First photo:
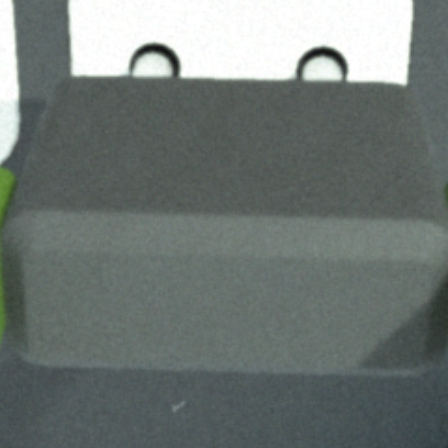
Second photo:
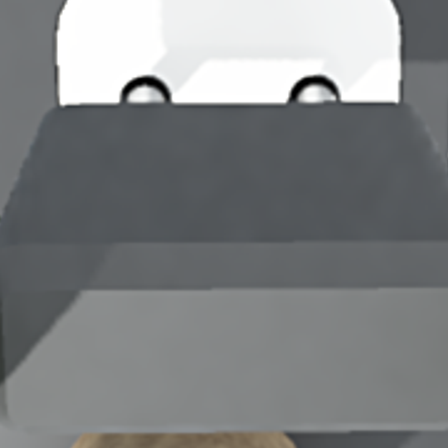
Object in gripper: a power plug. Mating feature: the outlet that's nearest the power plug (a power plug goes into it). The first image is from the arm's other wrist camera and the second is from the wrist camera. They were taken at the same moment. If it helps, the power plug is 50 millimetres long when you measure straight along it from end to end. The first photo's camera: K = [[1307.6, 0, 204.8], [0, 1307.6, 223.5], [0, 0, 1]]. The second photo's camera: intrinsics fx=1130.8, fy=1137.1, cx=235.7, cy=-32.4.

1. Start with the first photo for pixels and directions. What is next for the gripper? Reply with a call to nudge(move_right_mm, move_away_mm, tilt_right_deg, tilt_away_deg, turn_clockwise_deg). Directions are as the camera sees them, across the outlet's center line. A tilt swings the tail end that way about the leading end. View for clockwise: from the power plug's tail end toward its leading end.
nudge(0.1, 0.0, 0, 0, 0)

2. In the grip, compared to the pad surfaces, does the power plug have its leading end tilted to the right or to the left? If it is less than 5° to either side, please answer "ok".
ok
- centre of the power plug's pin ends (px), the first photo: [237, 71]
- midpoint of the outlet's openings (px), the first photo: [238, 68]
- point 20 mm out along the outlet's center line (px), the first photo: [235, 145]
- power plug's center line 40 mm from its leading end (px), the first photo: [228, 250]
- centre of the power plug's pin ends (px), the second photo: [230, 103]
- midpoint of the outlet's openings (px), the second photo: [229, 99]
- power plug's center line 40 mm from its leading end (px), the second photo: [236, 286]
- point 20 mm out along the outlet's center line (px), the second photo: [231, 173]
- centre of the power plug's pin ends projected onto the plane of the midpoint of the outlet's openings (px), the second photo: [230, 100]
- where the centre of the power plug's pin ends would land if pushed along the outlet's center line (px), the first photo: [237, 68]
